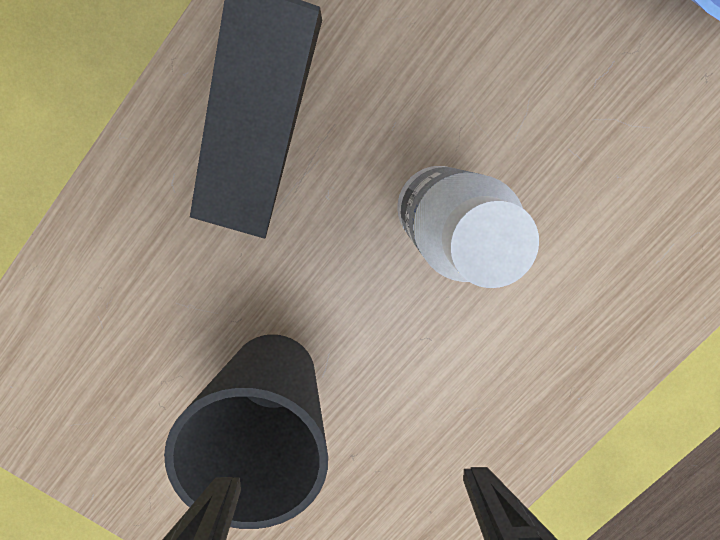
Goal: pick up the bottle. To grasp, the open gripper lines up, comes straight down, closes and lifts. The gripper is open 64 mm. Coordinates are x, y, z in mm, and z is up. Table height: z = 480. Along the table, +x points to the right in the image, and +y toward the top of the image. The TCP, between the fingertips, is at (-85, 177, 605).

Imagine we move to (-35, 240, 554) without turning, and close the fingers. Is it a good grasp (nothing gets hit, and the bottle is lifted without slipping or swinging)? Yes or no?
Yes
